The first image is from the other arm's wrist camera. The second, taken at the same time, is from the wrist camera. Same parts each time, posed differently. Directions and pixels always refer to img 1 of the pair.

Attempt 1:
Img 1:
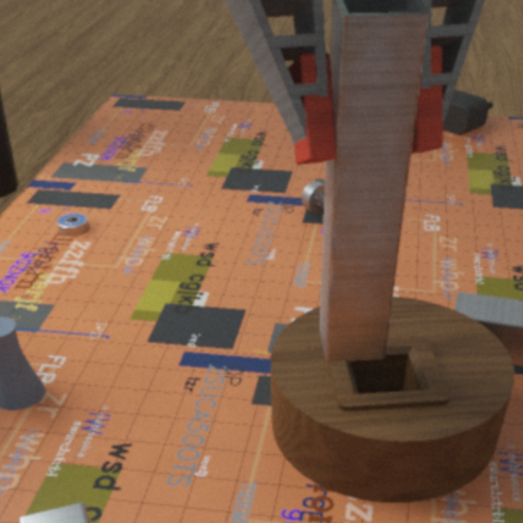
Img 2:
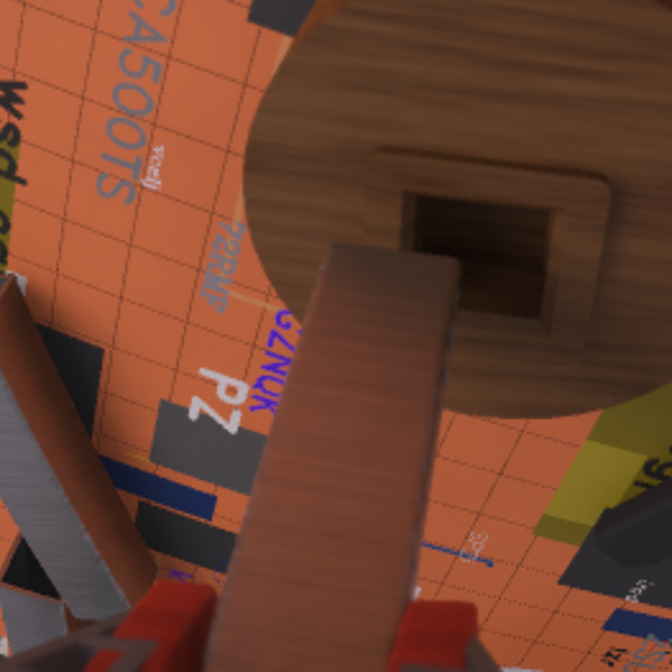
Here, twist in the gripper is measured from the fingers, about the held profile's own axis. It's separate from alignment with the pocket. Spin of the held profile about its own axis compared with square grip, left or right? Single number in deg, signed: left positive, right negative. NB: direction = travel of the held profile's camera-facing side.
9

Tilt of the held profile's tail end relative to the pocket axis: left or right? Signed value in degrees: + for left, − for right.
0

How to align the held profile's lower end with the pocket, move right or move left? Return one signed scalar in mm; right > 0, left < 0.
12

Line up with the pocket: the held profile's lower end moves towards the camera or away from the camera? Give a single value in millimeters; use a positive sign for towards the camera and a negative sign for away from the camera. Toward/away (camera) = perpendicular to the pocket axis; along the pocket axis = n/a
-3
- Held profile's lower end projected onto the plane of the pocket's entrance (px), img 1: (349, 370)
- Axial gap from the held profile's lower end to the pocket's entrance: 12 mm

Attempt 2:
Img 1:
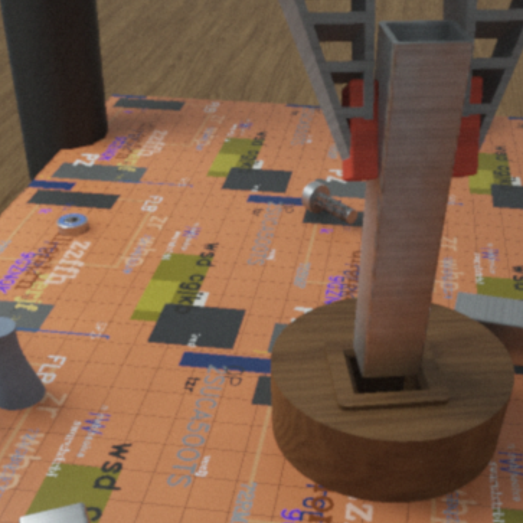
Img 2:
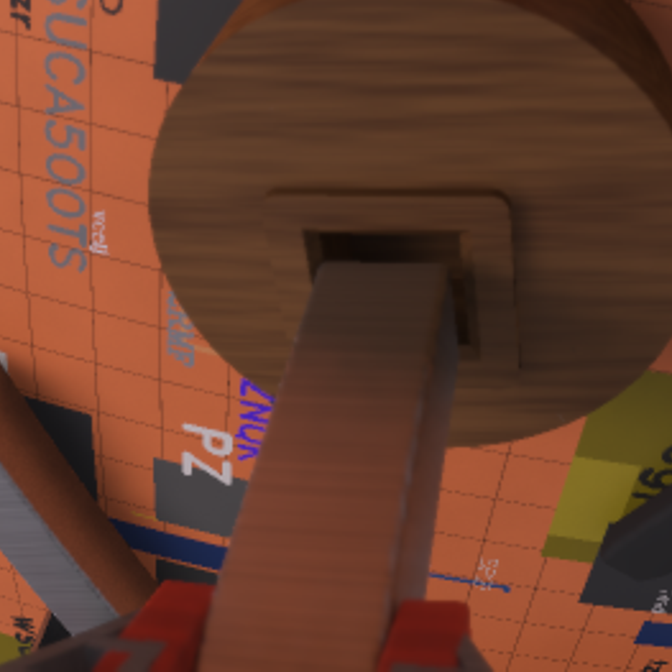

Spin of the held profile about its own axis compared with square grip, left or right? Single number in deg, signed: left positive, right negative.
0

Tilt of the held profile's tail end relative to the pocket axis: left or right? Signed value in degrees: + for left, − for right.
0

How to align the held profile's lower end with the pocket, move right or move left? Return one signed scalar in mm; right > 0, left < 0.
0

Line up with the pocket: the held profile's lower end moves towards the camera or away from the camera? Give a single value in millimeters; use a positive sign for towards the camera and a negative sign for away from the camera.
0
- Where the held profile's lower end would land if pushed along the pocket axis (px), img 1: (384, 368)
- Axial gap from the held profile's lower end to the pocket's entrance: 4 mm

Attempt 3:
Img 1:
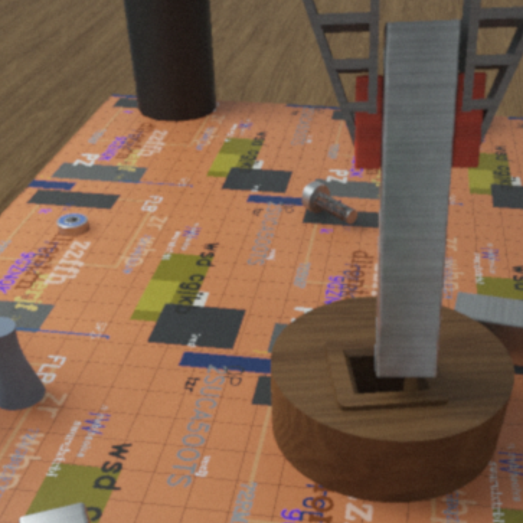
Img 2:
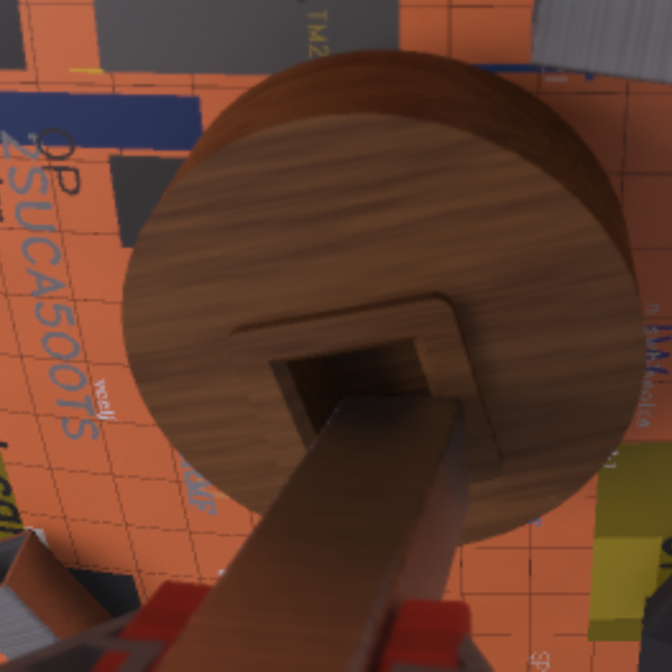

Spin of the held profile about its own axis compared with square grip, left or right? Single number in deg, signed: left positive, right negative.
-1

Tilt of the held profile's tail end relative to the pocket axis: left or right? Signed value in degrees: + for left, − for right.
5

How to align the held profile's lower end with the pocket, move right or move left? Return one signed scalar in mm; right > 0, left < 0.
-7

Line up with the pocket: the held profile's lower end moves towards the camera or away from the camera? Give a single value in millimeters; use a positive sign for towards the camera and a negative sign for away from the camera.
-5
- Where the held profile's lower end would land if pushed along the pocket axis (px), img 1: (403, 378)
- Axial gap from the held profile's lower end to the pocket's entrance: 5 mm

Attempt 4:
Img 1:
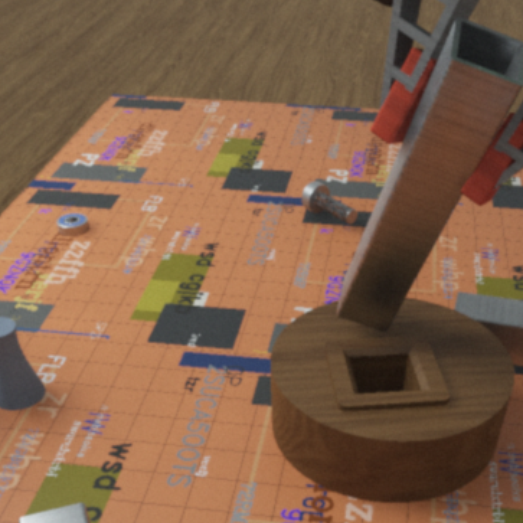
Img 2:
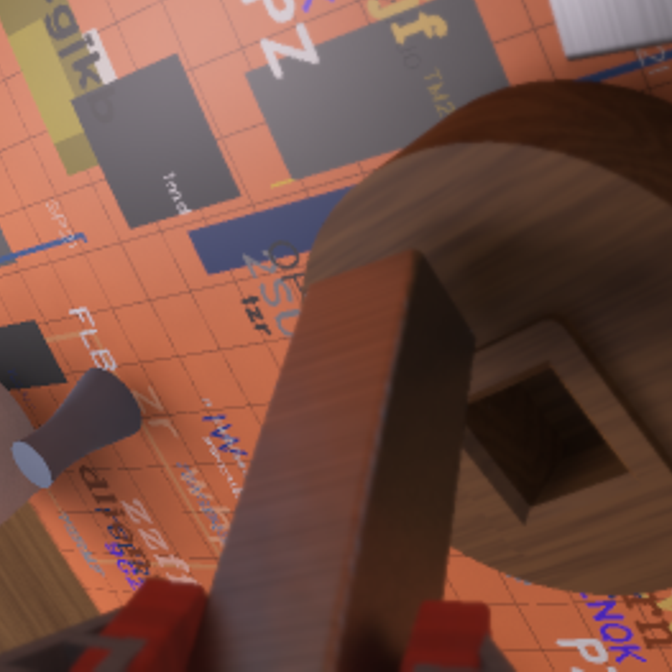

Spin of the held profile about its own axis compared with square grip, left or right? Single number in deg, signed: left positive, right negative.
-23

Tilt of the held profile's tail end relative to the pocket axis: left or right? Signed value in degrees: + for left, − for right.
-16

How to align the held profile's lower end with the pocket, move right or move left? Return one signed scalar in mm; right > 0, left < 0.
9

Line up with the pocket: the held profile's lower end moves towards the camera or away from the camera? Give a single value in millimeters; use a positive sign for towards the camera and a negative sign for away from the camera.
31
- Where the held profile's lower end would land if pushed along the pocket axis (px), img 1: (364, 318)
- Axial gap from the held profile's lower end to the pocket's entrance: 6 mm
